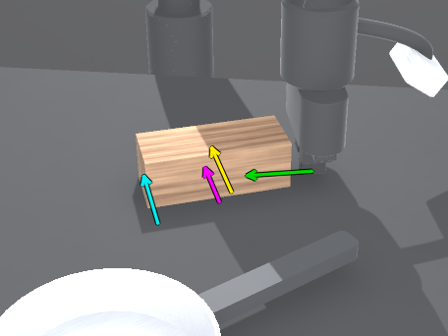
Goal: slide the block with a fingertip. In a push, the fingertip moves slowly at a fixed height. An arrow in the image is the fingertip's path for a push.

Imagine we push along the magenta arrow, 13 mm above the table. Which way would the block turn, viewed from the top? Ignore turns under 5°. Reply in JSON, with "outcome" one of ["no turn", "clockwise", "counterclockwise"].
{"outcome": "clockwise"}
